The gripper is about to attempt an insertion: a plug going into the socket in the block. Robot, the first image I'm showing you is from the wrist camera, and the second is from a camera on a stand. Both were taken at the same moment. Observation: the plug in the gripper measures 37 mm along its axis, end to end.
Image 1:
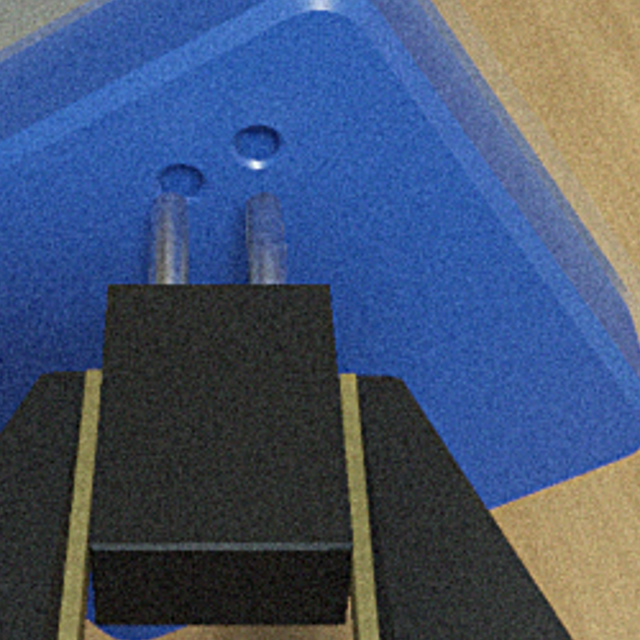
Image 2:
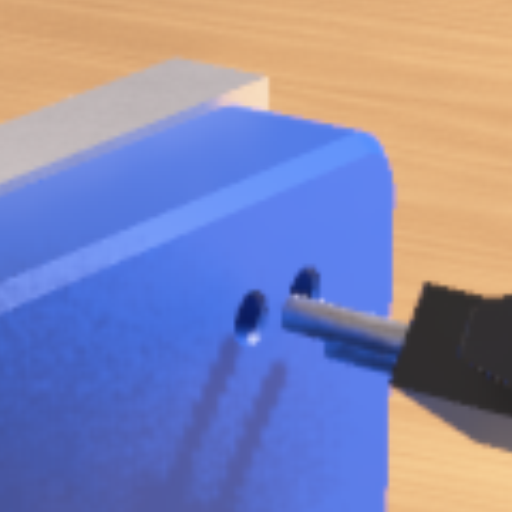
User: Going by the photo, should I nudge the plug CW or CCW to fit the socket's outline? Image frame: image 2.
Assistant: Nudge it 33° CCW.

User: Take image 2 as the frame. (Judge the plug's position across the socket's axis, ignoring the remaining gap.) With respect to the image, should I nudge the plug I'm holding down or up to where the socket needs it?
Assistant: up
